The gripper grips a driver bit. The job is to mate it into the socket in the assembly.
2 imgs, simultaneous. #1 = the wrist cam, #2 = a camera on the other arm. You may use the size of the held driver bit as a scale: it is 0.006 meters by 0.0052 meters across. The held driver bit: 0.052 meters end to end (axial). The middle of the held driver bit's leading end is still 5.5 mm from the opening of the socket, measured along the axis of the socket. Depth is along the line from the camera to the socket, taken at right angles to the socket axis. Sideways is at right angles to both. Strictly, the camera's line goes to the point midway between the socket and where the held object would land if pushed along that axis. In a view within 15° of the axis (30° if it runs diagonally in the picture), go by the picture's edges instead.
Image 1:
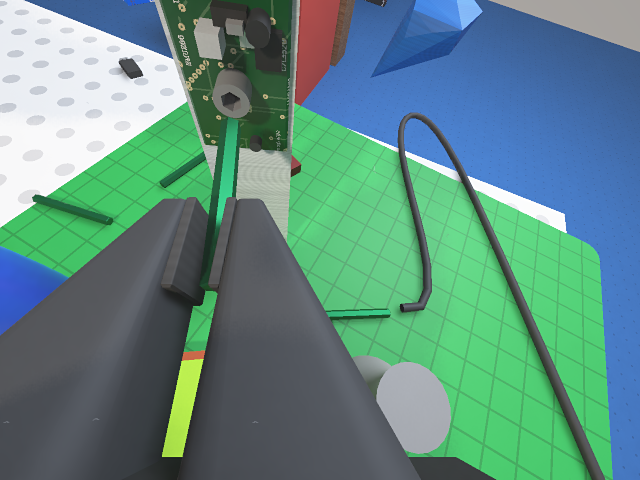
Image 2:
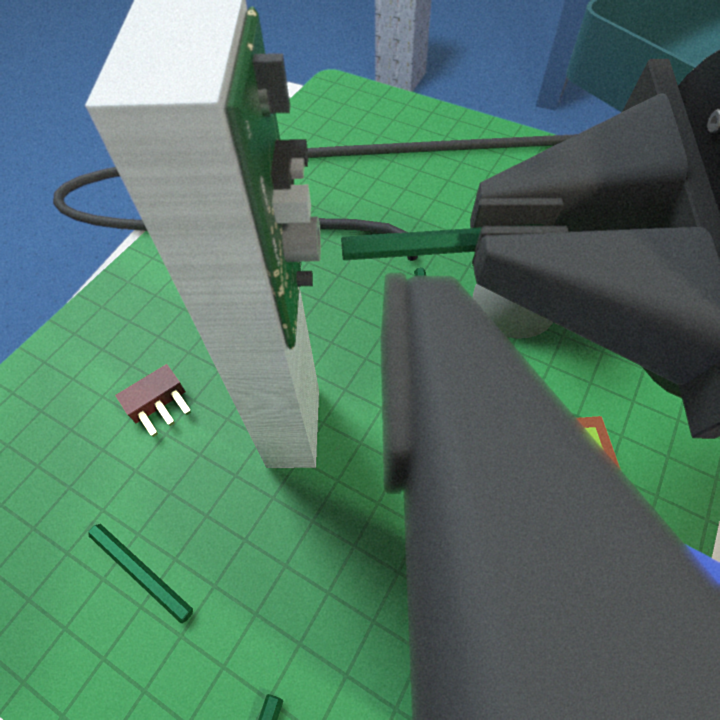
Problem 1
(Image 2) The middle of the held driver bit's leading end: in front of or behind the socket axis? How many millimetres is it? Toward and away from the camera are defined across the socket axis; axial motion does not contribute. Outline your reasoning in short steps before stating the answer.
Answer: Image 2: leading end at [341, 248], socket at [318, 239]
Image 1: leading end at [231, 124], socket at [231, 102]
Let g be the gap along the axis, d the offset away from image 2's camera, and s the offset downward in image 2
s ≈ 2.5 mm
In image 2 it looks 5.7 mm out along the axis: 1.0 g + 0.09 d = 5.7
In image 1 it looks 1.3 mm across the axis (right is positive): 0.89 d - 0.45 s = 1.3
Solving: g = 5.5 mm, d = 2.7 mm
Answer: 2.7 mm behind

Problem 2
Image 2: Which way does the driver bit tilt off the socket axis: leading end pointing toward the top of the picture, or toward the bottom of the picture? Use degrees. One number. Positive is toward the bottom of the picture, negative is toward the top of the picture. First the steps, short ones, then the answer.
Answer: Leading end at [341, 248]
30 mm back along its center line: [459, 240]
If it were straight, that would be at [460, 246]
The difference has a component of 5.2 px toward the top of the picture
At about 4.03 px/mm, that's 5.2 / 4.03 = 1.3 mm
Its rear end leans asin(1.3 / 30) = 2° that way, so its leading end points toward the bottom of the picture
Answer: +2

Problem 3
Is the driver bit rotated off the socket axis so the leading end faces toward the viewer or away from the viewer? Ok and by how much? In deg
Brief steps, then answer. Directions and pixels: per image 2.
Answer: If it were straight, the driver bit would be seen about 87° from end-on
It's seen about 90° from end-on
Its rear end leans 90 - 87 = 3° away from the viewer, so its leading end points toward the viewer
Answer: 3° toward

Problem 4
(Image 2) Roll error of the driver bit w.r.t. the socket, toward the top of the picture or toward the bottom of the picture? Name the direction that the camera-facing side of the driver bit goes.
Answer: down

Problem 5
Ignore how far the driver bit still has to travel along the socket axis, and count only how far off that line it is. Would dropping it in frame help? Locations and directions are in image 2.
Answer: No

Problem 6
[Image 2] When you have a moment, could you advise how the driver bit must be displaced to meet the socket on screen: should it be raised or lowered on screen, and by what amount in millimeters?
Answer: Raised, 2.5 mm
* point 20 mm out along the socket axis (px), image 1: [221, 149]
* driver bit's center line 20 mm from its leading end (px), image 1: [226, 174]
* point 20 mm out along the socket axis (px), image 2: [399, 237]
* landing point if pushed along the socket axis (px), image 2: [320, 249]
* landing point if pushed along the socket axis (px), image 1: [233, 113]
